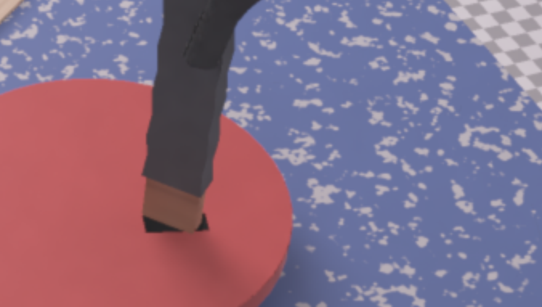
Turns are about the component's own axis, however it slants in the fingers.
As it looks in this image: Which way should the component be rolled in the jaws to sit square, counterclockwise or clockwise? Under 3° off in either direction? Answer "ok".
counterclockwise
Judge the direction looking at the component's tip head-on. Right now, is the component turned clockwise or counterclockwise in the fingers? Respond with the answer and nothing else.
counterclockwise
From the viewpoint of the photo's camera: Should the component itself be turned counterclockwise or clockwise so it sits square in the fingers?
counterclockwise
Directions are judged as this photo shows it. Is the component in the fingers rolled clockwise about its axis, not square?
yes
